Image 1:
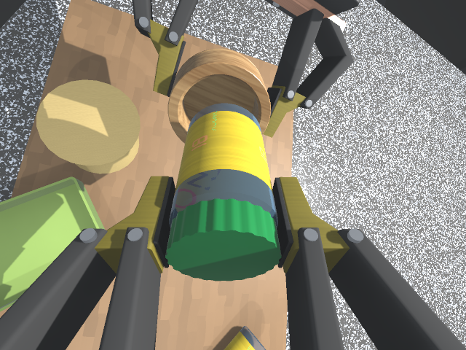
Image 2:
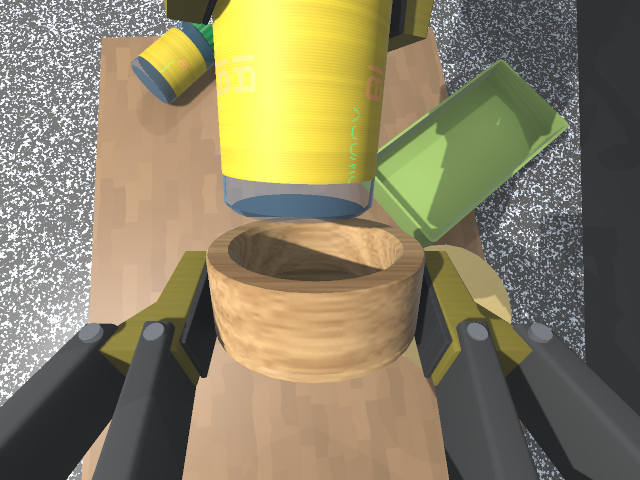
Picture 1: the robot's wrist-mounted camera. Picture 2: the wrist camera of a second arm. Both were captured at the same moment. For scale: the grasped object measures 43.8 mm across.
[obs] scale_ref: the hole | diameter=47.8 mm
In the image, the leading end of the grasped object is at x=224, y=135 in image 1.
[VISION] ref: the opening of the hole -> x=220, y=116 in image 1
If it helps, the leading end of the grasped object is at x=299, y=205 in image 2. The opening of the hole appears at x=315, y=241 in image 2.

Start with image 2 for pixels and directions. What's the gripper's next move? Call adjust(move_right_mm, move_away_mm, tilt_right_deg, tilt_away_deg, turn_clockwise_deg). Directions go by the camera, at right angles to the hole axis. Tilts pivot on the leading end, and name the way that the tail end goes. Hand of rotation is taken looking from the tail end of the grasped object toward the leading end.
adjust(4.9, -5.3, -2, -1, 0)

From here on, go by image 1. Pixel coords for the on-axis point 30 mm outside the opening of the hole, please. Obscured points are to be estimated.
x=221, y=147

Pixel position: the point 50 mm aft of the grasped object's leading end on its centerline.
x=224, y=200

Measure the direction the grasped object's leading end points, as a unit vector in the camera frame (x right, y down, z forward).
[-0.01, -0.72, 0.70]

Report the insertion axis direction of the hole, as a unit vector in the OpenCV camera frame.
[-0.05, -0.71, 0.70]

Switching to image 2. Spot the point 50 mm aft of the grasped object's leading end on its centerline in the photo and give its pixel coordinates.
x=302, y=10

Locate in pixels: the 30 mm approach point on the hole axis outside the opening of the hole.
x=315, y=136

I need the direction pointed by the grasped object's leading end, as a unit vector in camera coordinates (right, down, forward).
[-0.04, 0.94, 0.33]

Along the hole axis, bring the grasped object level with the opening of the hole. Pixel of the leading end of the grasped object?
x=299, y=236

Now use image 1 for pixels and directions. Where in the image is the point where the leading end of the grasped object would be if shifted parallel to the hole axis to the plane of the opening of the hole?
x=224, y=126

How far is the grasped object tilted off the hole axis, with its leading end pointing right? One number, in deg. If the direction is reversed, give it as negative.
2

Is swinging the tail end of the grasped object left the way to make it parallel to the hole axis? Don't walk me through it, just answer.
no
